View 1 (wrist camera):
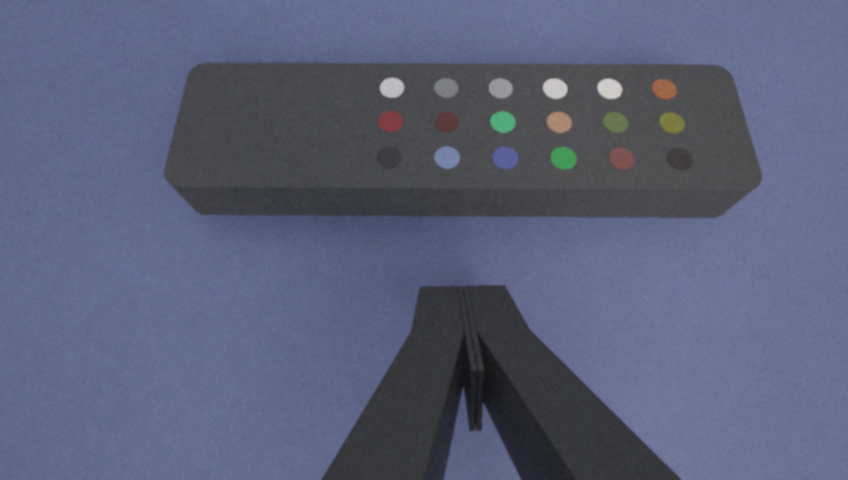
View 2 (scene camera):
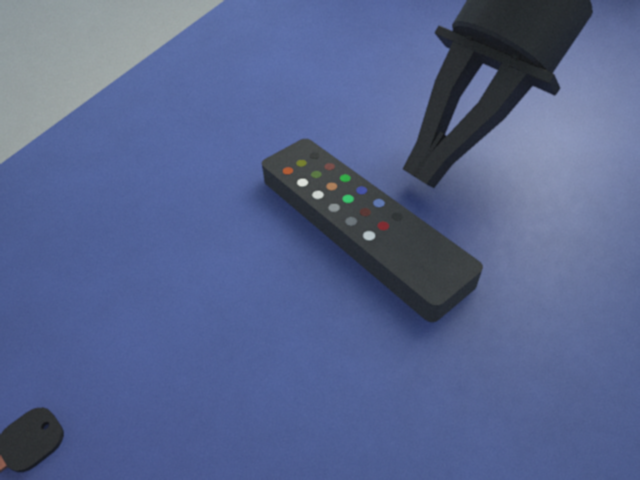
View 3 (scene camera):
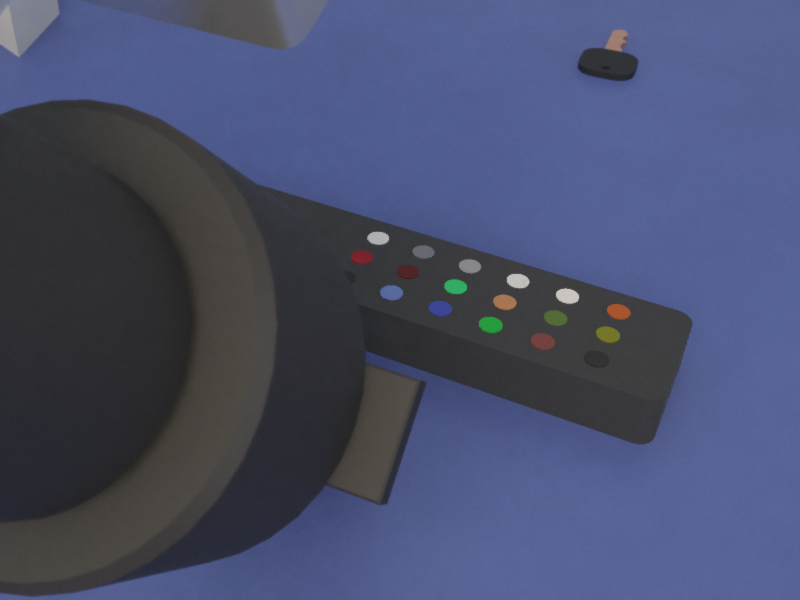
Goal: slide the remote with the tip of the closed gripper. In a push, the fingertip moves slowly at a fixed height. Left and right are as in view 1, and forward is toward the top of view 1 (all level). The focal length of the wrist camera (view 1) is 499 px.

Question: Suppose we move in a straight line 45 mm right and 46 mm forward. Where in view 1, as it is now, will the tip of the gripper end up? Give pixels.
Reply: (612, 156)

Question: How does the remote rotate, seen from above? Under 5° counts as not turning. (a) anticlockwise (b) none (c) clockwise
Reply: a
